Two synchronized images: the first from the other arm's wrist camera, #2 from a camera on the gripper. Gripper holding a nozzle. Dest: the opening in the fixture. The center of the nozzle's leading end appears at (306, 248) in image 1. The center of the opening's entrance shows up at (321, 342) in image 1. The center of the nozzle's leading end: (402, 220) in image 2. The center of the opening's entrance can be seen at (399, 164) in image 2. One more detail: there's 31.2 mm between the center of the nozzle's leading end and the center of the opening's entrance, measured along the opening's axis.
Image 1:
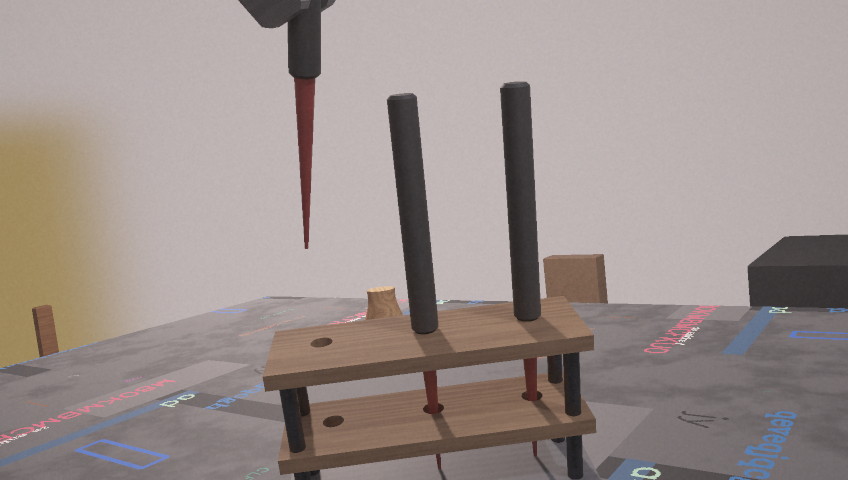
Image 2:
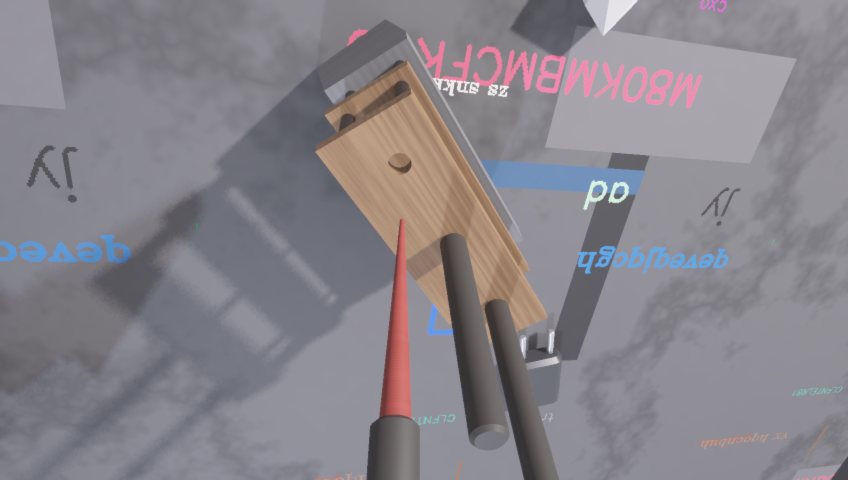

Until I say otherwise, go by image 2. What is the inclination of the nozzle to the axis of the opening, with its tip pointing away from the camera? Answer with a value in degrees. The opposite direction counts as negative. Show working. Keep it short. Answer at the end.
Tip at (402, 220)
50 mm back along its center line: (395, 415)
If it were straight, that would be at (410, 382)
The difference has a component of 37.1 px farther from the camera
At about 3.82 px/mm, that's 37.1 / 3.82 = 9.7 mm
Its tail end leans asin(9.7 / 50) = 11° that way, so its tip points closer to the camera
Final answer: -11

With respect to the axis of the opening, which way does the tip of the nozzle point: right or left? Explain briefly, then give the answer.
Tip at (402, 220)
50 mm back along its center line: (395, 415)
If it were straight, that would be at (410, 382)
The difference has a component of 17.3 px left
At about 5.89 px/mm, that's 17.3 / 5.89 = 2.9 mm
Its tail end leans asin(2.9 / 50) = 3° that way, so its tip points right
Final answer: Right
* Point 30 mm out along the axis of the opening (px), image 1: (307, 251)
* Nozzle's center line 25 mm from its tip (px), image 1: (305, 169)
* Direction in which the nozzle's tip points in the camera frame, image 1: [-0.06, 0.91, 0.42]
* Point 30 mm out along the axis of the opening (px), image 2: (402, 218)
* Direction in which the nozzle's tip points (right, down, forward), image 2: [0.00, -0.72, 0.69]
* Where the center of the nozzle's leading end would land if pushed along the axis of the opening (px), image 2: (399, 163)
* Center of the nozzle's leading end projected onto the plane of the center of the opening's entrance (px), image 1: (320, 342)
